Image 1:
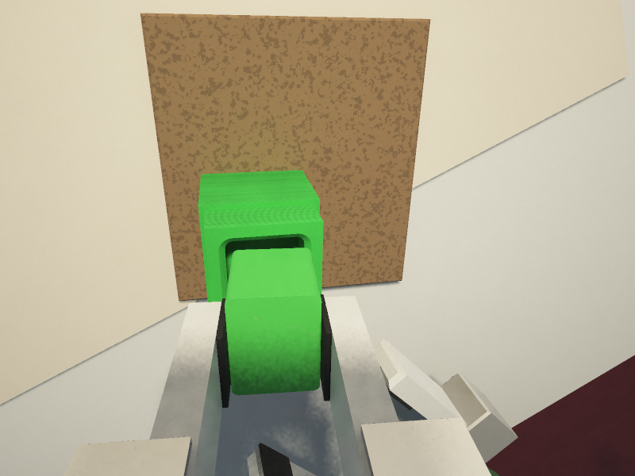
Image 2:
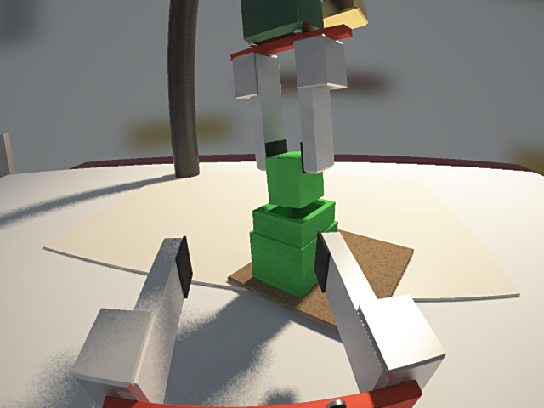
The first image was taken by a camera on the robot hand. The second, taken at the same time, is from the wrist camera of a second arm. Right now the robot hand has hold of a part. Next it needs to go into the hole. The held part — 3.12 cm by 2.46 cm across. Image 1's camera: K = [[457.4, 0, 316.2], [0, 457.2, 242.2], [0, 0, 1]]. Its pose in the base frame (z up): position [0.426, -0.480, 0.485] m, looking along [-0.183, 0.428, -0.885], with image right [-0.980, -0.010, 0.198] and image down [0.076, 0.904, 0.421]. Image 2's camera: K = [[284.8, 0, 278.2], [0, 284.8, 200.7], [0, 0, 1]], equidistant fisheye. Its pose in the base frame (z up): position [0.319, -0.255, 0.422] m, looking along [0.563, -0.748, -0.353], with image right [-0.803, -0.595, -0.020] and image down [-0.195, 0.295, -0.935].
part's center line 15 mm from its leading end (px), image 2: (295, 176)
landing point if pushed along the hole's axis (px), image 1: (271, 284)
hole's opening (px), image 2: (295, 206)
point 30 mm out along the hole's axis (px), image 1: (278, 340)

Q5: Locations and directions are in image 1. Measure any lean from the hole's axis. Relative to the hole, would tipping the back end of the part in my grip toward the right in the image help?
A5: Yes
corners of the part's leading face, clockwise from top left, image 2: (267, 204), (295, 192), (325, 195), (300, 208)
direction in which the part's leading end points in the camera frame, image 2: [0.08, 0.96, 0.28]
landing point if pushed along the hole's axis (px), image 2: (297, 206)
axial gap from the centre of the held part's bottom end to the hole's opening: 4.8 mm

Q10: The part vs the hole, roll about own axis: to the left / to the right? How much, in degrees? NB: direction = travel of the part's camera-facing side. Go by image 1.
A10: 0 degrees

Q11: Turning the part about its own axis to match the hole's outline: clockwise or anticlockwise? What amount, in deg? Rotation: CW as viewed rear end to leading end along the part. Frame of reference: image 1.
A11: 0 degrees
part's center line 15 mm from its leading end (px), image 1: (274, 318)

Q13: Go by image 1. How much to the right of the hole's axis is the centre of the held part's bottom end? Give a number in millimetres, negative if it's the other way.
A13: 1.5

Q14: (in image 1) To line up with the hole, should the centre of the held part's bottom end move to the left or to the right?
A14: left
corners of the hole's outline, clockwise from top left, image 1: (224, 244), (305, 238), (305, 321), (231, 329)
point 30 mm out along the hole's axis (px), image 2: (295, 161)
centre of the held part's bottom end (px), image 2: (297, 199)
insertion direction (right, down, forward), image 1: [-0.20, -0.42, 0.89]
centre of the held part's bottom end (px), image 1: (273, 292)
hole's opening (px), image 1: (267, 285)
